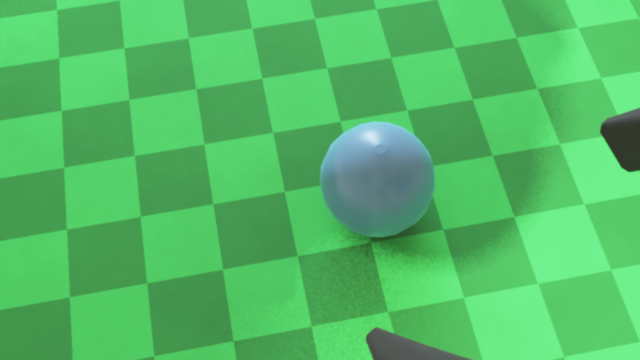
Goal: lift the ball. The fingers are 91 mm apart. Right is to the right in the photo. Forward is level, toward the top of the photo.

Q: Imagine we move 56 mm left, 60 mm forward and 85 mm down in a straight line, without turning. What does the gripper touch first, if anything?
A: The table
